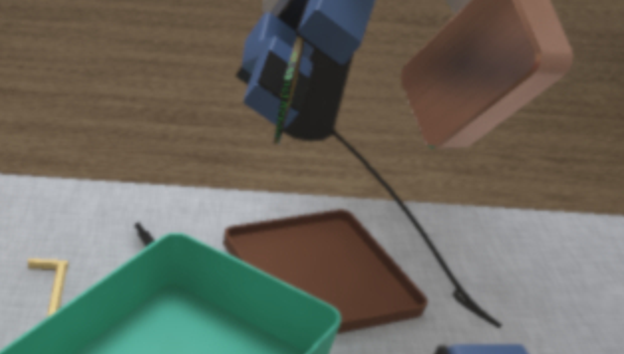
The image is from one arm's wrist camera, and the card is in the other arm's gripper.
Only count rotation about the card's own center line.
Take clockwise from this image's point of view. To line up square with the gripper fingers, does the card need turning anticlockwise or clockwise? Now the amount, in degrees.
28° clockwise
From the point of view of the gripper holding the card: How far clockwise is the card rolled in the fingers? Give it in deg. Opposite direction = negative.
28
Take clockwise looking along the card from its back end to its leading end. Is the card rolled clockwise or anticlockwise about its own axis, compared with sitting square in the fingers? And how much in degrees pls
28° clockwise
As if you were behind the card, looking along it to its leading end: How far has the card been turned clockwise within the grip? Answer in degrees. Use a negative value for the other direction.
28
